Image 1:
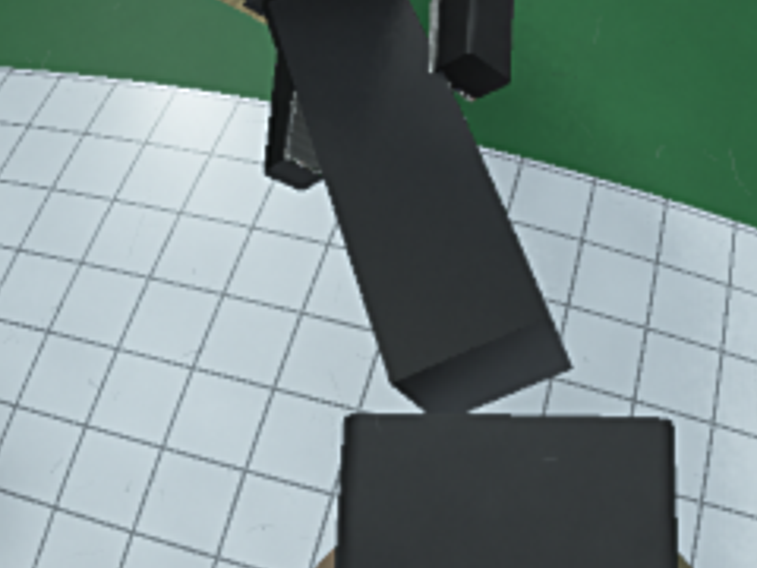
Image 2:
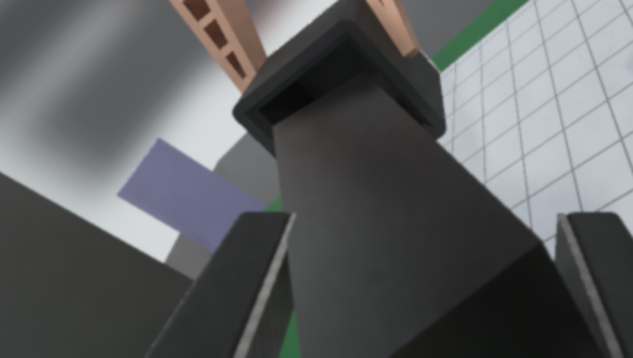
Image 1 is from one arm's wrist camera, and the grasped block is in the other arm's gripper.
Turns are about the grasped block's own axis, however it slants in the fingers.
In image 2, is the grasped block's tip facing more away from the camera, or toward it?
away

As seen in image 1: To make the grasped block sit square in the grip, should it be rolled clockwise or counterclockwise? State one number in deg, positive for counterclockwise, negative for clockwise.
+29

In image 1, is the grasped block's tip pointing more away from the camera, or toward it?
toward
